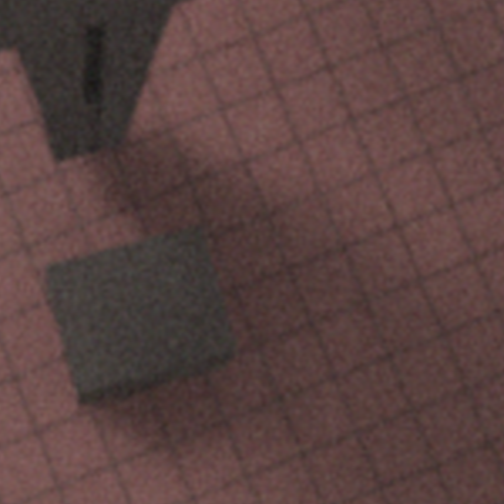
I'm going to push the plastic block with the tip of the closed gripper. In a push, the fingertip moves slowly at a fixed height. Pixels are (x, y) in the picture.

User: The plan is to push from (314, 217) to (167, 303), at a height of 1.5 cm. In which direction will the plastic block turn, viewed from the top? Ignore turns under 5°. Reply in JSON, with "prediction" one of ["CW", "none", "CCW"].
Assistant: {"prediction": "none"}
